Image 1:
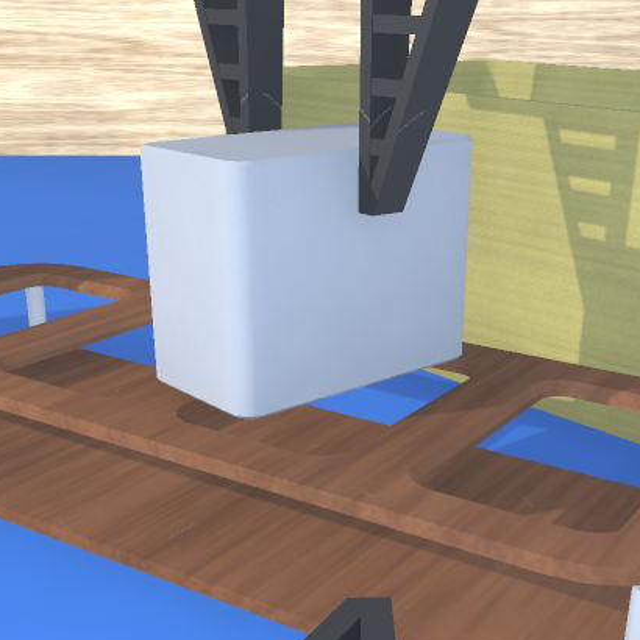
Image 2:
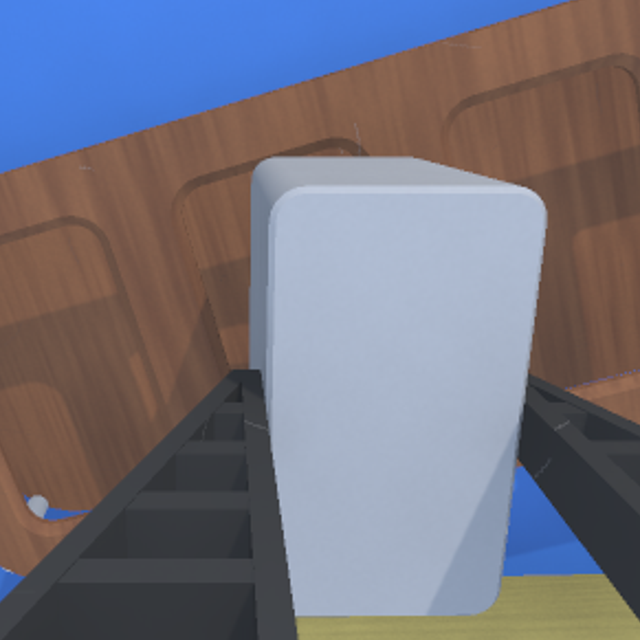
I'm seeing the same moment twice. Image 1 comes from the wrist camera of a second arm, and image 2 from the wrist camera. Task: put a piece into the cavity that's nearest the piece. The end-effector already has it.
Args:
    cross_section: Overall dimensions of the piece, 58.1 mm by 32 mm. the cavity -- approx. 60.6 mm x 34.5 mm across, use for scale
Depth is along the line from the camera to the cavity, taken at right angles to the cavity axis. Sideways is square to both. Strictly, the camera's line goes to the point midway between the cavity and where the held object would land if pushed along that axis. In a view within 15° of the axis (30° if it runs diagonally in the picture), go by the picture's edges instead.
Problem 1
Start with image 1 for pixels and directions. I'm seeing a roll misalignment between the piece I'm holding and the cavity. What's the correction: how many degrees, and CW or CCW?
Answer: 16.3° CCW
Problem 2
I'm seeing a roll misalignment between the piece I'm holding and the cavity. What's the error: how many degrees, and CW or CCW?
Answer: 16.3° CW
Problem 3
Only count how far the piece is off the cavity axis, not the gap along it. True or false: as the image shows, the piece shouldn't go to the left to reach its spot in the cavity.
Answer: True
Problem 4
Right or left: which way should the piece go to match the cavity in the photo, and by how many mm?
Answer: Right, 5 mm
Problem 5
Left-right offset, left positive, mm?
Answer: 5 mm
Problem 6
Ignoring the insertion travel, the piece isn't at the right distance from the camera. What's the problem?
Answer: It's too far from the camera.
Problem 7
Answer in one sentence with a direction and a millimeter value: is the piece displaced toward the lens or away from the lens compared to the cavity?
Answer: It is displaced 2 mm away from the lens.
